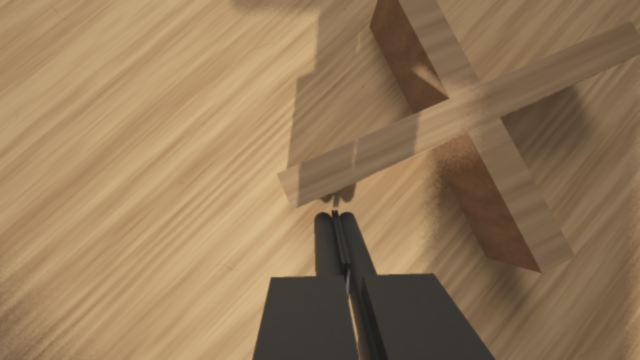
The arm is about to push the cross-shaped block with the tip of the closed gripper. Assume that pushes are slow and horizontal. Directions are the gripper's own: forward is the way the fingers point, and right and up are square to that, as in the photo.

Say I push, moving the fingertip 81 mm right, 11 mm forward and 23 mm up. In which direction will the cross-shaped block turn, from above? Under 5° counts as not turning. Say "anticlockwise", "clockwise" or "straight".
anticlockwise

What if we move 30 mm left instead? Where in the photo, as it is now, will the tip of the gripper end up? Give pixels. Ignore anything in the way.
(265, 226)
